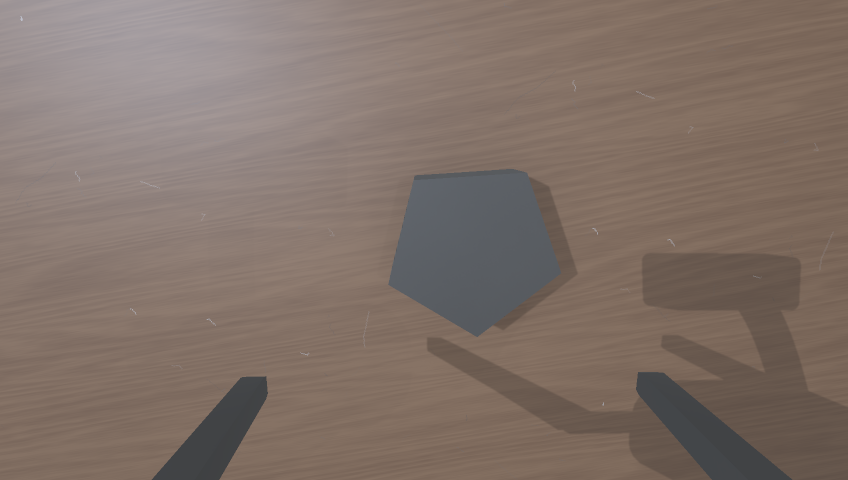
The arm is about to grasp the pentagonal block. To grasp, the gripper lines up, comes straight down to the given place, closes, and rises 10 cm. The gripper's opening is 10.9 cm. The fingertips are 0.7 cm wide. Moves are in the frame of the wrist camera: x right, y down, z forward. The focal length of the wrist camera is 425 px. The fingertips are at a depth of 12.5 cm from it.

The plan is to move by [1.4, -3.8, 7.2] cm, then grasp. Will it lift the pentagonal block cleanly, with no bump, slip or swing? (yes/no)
yes
